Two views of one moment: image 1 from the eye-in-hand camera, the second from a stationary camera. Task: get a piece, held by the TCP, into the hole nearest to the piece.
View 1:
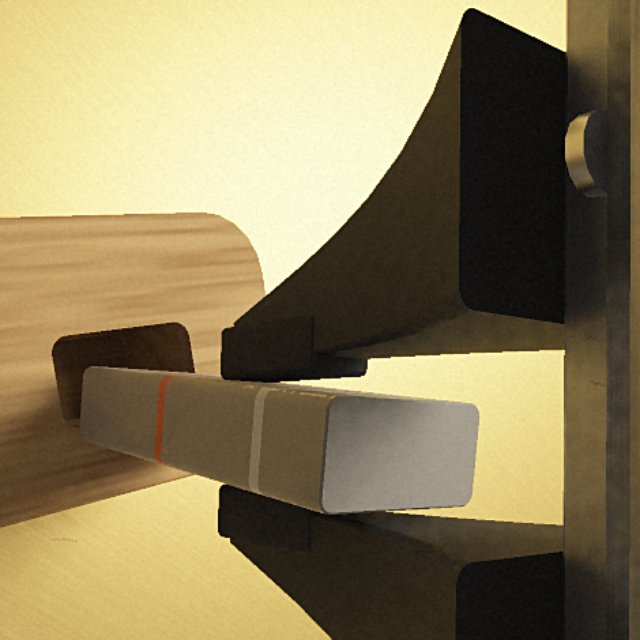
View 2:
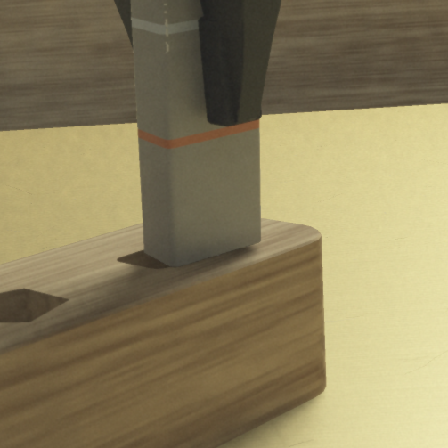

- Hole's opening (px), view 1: (129,372)
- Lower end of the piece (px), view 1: (146,406)
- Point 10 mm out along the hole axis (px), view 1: (167,368)
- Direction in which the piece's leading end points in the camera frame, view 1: [-0.59, -0.09, 0.80]
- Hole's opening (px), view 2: (178,250)
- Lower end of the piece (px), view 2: (203,246)
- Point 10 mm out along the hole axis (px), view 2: (175,196)
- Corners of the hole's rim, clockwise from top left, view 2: (110,260), (195,233), (244,241), (160,270)
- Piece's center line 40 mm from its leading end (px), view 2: (195,22)
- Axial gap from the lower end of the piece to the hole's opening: 1.2 mm
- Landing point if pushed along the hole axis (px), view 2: (203,253)
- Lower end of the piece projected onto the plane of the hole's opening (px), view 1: (142,406)

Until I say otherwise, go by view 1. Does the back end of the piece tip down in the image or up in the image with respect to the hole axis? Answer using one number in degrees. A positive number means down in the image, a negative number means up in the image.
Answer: +6

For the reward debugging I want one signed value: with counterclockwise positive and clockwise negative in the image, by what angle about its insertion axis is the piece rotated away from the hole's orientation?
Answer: -12°

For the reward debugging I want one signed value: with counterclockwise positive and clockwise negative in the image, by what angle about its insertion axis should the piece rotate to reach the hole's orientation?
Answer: 12°

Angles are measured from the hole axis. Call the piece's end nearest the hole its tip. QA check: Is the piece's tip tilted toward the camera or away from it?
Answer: The tip is tilted 4° away from the camera.

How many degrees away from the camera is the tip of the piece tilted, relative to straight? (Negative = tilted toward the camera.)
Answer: 4°

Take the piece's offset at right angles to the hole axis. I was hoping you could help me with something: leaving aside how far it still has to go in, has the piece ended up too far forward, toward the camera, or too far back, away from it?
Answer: back

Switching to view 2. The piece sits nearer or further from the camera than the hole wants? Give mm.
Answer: Nearer, 2.7 mm.

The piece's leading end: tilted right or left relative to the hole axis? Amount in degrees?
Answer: Left, 1 deg
